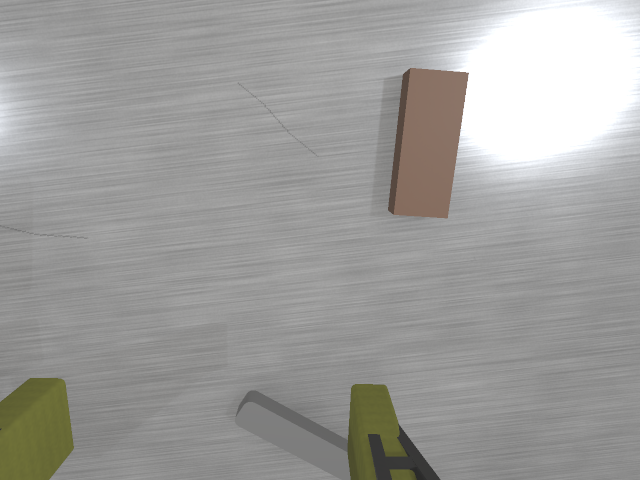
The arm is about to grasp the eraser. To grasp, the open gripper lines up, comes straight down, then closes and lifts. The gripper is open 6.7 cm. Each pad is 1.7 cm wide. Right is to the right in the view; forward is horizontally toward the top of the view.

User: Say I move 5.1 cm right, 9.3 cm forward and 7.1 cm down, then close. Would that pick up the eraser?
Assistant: Yes.
